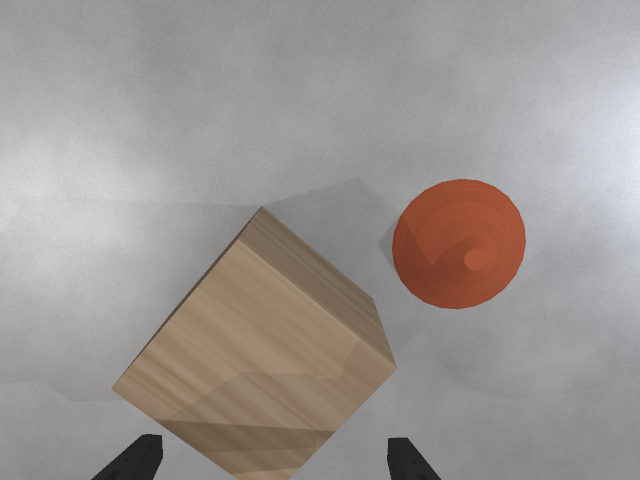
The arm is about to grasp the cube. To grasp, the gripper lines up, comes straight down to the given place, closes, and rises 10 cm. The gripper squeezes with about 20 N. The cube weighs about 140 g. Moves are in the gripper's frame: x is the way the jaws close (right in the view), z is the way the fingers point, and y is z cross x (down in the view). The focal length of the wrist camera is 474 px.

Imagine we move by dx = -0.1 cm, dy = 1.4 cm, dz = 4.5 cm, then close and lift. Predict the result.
It slips out as the fingers close.
